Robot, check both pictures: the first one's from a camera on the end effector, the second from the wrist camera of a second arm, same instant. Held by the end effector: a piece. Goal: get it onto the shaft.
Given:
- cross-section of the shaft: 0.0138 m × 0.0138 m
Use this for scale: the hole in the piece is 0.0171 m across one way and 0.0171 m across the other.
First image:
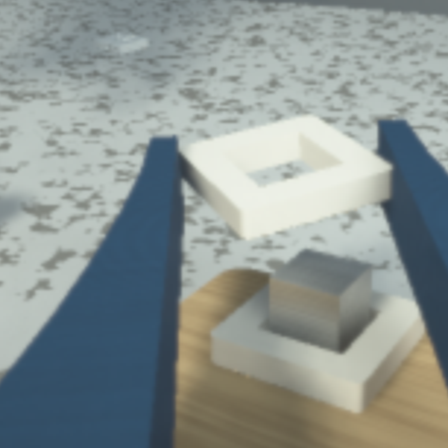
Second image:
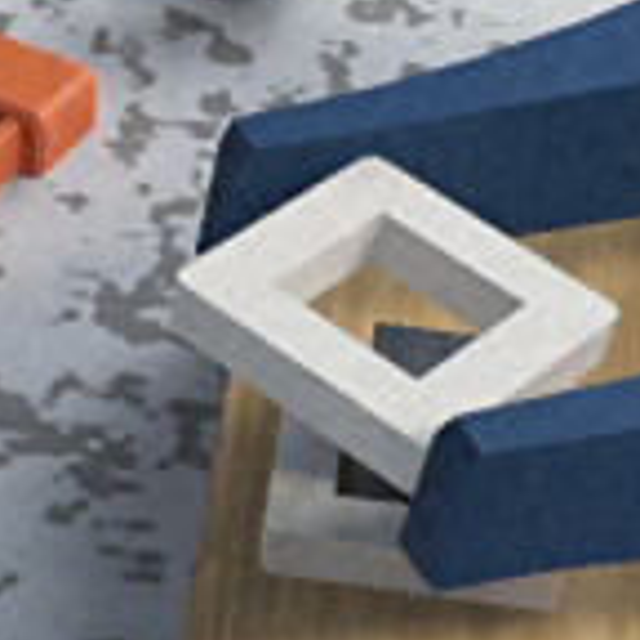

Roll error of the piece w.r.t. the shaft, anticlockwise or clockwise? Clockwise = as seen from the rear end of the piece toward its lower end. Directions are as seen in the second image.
Clockwise
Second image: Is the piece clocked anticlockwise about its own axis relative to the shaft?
No
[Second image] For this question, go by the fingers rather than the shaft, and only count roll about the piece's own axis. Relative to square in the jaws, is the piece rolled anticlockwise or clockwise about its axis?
Anticlockwise
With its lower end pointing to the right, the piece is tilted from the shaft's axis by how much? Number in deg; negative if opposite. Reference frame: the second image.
-6
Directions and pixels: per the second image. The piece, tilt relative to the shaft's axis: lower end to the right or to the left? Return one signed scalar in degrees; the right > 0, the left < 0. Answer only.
-6
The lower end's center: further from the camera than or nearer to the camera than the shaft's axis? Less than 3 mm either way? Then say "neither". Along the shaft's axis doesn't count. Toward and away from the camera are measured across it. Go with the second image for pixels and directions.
Nearer
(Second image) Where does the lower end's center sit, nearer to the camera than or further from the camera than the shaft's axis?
Nearer
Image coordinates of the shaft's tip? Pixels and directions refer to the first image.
(321, 270)
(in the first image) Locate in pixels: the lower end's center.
(281, 186)
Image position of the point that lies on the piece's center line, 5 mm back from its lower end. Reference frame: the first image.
(280, 162)
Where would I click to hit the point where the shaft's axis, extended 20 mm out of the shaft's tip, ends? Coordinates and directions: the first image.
(323, 167)
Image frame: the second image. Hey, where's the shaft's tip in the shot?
(439, 374)
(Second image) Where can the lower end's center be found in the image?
(385, 343)
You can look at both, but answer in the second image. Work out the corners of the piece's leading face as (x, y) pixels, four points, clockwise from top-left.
(161, 326), (358, 202), (605, 360), (415, 502)
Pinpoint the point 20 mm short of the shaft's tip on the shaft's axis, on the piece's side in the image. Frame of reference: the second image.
(470, 208)
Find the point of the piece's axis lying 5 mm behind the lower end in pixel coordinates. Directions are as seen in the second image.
(397, 301)
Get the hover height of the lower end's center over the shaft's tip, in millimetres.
12 mm
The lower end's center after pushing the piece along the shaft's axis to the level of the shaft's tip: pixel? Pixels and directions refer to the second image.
(368, 441)
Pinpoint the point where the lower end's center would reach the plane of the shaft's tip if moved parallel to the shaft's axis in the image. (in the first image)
(281, 244)
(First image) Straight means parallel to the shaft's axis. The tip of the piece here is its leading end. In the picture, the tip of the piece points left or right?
right
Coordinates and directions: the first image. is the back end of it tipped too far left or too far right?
left
